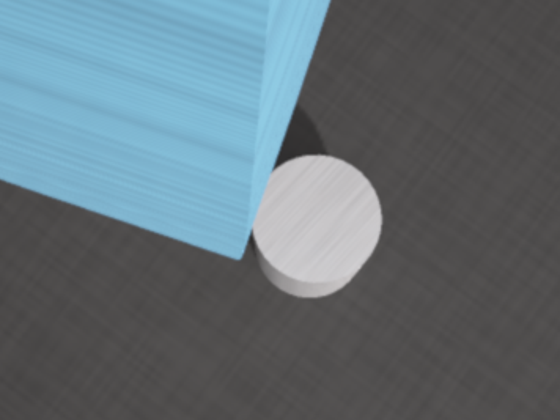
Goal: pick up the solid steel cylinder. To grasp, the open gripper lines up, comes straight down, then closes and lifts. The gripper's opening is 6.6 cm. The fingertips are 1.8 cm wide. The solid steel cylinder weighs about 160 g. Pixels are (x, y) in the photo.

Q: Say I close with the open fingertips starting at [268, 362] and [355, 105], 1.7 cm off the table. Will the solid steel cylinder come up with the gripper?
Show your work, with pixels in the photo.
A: Way in: clear.
The fingers overlap it by 1.4 cm from their tips.
Width at the pads: 2.8 cm
Once gripped, the pads press on it head-on.
Weight: about 160 g
Center of mass: [312, 231], 0.0 cm horizontally from the middle of where it's gripped
The pads can hold that.
Answer: Yes.
